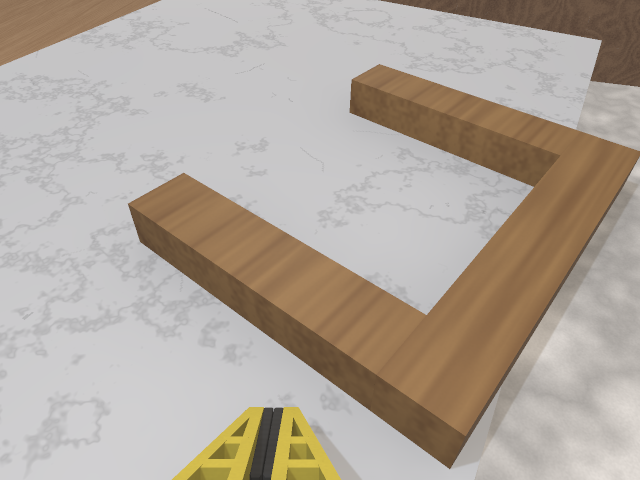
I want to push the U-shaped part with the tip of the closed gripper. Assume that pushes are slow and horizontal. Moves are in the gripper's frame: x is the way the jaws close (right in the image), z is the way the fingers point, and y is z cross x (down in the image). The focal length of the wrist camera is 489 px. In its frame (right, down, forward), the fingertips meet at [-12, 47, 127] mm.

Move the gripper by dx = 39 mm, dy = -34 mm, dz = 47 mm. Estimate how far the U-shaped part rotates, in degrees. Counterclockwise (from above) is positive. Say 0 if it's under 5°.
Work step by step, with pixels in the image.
The push goes from [273, 418] to [397, 260].
In the image, it goes mostly up.
The center of mass is at [436, 211].
The push's line passes through the center of mass.
Pushing up, through the center of mass, slides it with almost no turn.
Answer: 0

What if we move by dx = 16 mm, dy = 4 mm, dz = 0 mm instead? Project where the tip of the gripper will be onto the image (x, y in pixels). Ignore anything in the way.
[335, 431]
